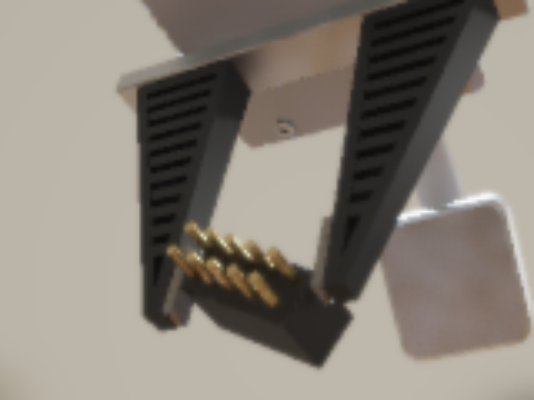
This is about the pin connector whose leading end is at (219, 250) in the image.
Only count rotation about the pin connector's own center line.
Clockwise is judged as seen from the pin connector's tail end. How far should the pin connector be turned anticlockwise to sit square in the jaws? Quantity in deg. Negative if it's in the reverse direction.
-27

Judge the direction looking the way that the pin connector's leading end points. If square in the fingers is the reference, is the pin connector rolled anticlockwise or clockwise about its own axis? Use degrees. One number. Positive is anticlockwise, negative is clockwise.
+27

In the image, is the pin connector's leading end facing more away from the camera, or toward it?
Toward
